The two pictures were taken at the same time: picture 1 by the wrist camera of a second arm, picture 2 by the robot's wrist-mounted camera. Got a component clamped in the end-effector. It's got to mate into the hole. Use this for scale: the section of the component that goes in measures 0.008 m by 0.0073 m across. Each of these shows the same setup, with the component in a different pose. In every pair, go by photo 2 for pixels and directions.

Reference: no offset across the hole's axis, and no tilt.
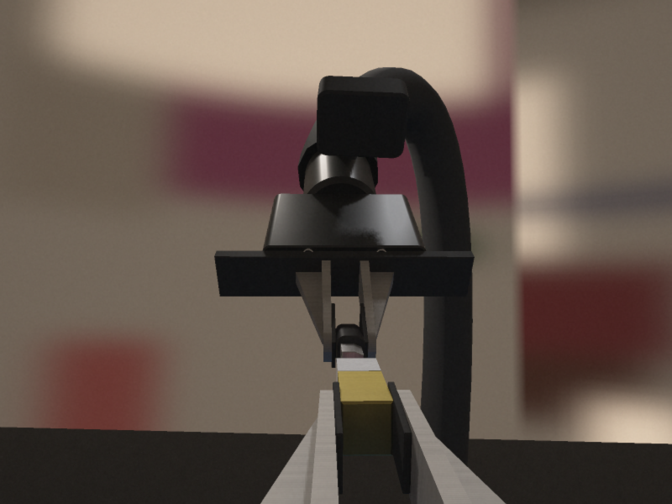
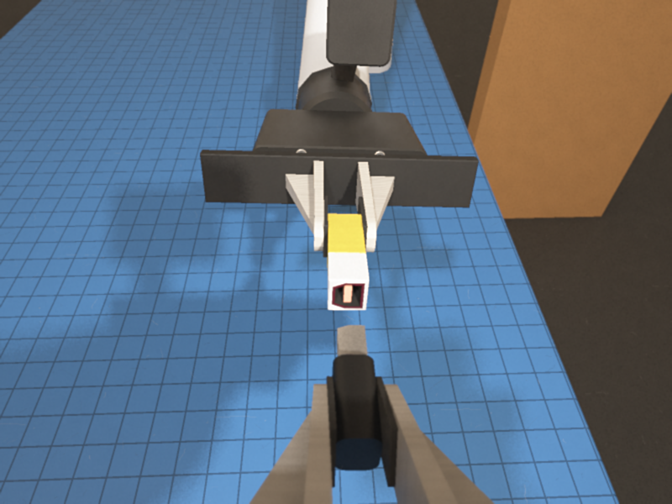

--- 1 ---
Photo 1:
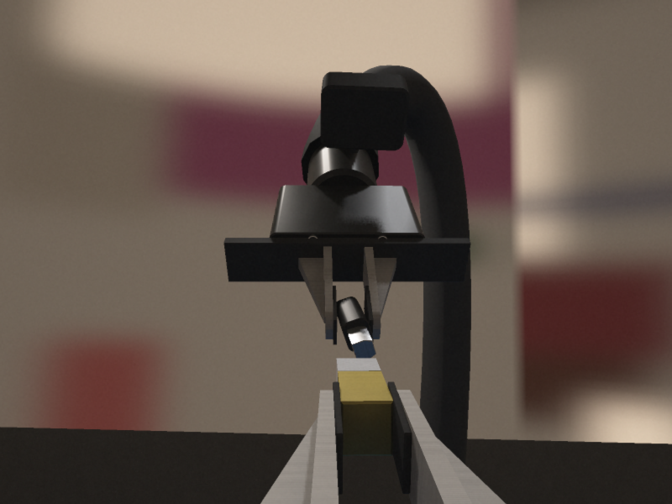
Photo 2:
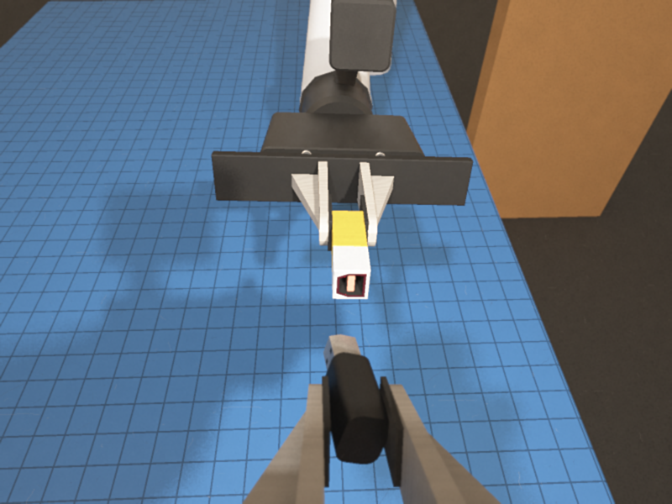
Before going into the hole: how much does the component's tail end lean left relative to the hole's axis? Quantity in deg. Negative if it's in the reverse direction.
-8
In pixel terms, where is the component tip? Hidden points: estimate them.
[338, 346]
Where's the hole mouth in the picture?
[351, 285]

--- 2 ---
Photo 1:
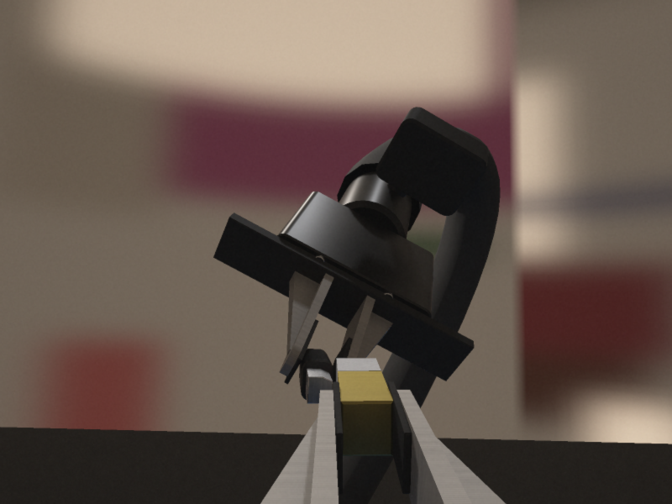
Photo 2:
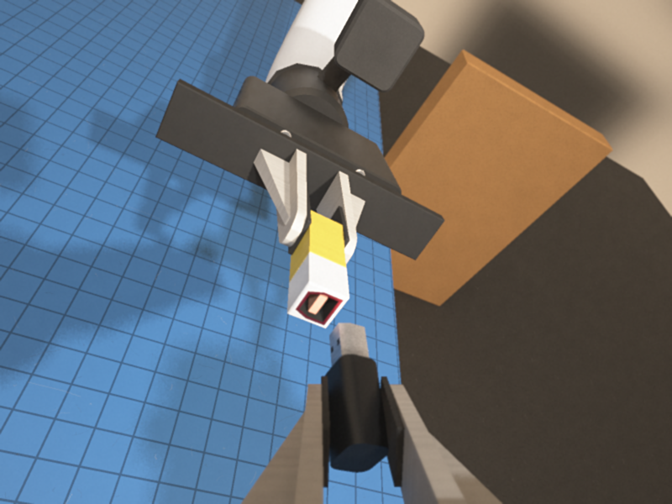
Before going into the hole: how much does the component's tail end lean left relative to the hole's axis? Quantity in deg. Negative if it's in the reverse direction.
-2
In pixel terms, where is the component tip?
[345, 331]
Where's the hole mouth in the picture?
[317, 306]

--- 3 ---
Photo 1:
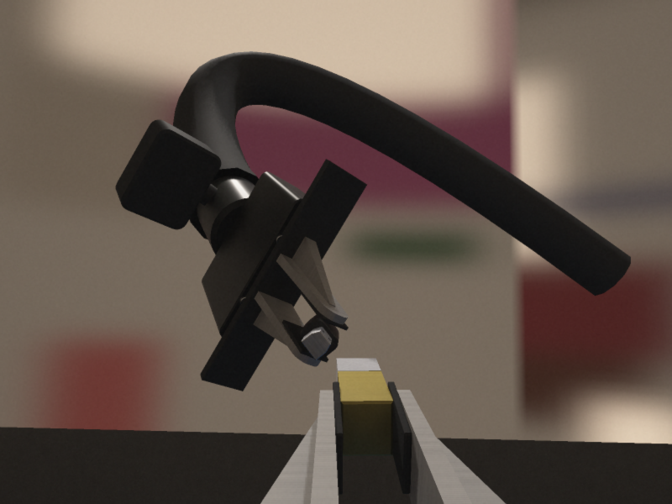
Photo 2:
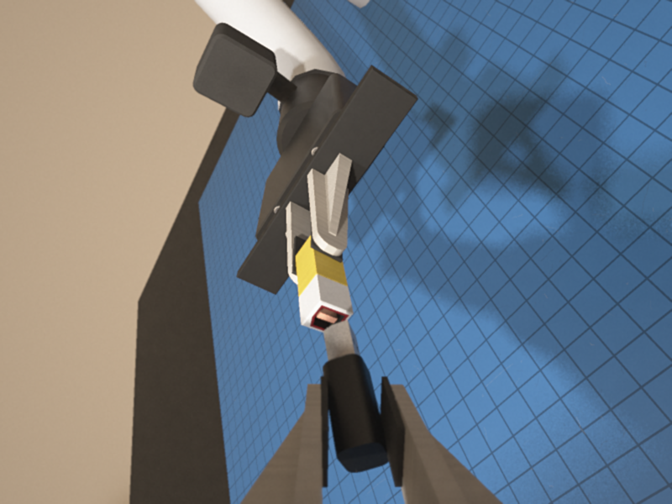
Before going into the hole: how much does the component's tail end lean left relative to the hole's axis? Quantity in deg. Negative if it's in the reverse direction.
-1
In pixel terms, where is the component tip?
[339, 331]
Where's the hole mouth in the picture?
[327, 319]

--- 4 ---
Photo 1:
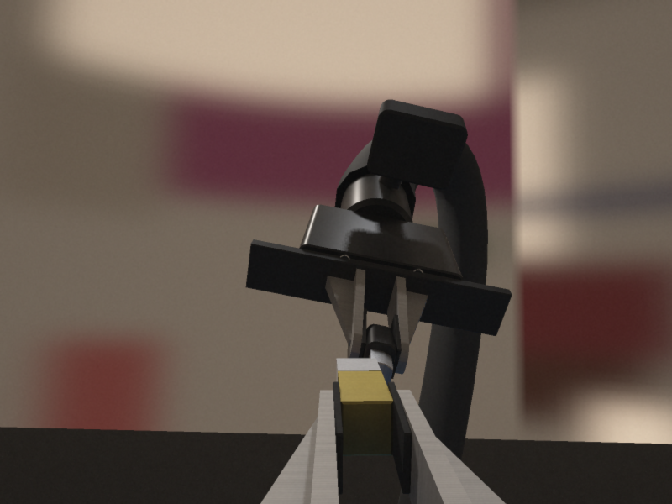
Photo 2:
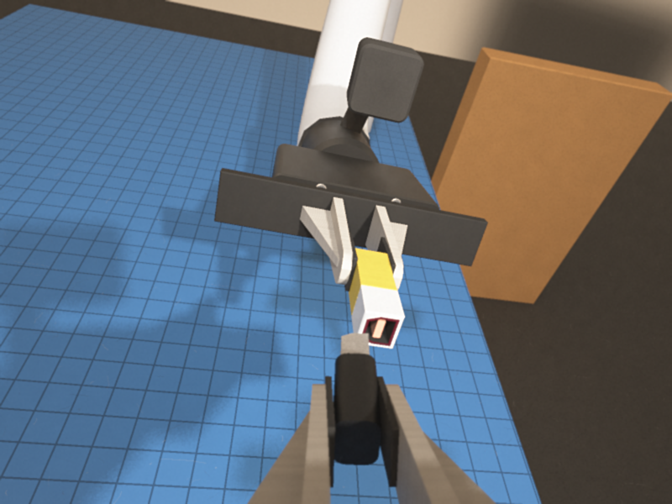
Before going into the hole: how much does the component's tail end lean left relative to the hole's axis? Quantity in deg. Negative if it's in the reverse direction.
3
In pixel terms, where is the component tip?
[354, 344]
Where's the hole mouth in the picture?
[379, 330]
